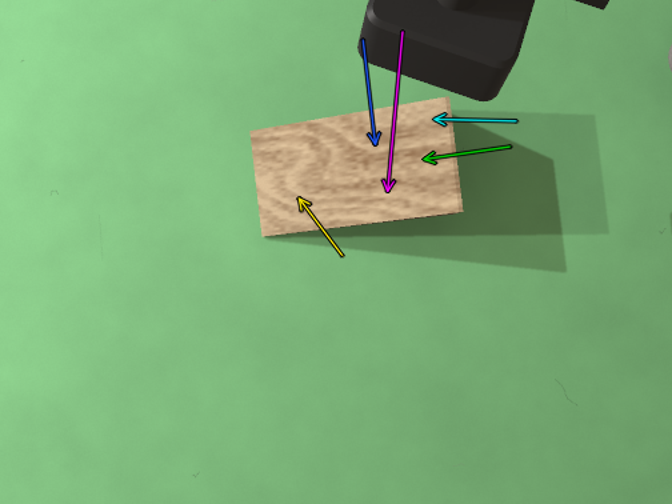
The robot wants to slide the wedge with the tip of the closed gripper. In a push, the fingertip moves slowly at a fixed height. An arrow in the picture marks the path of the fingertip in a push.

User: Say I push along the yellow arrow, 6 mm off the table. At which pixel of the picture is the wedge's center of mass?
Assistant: (380, 167)

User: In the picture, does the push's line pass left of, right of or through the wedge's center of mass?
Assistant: Left of it

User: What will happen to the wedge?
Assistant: It slides, and turns clockwise by about 25° (seen from above).
